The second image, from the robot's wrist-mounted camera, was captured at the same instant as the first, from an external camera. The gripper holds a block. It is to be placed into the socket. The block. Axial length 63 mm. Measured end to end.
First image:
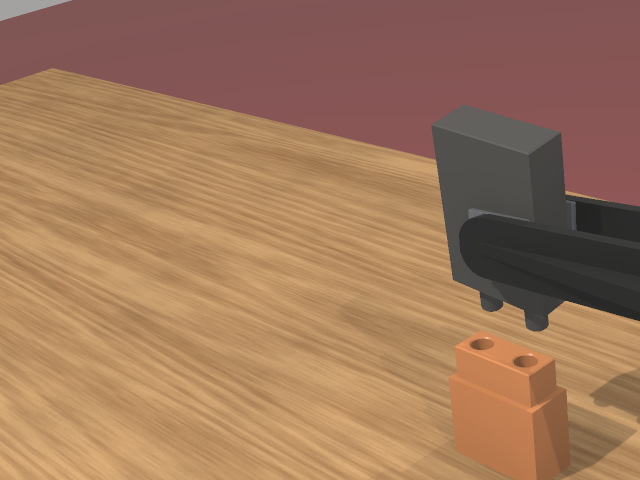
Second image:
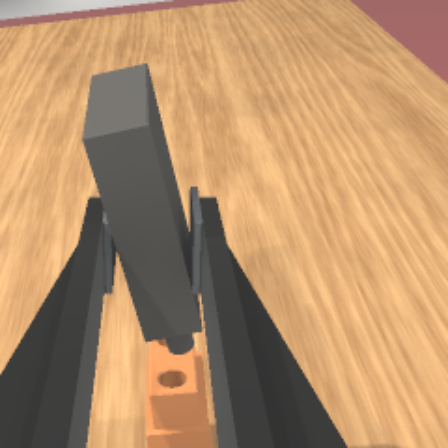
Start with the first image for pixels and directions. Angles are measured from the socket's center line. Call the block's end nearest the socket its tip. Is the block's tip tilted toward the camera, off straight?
No.
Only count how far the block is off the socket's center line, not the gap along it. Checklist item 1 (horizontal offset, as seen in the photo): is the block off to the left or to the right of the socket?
Right
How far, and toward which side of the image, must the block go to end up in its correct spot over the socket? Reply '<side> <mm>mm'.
left 4.0mm
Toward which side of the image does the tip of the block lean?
Right
